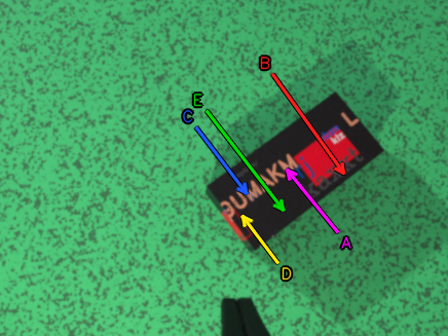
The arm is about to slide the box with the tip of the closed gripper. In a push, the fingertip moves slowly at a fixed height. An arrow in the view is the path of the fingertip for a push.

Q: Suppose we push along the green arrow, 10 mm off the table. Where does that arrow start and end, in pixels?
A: From [207, 111] to [283, 209]

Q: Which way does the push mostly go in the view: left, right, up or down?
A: down

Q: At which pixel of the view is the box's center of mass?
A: [291, 172]

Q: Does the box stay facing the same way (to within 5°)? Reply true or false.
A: false
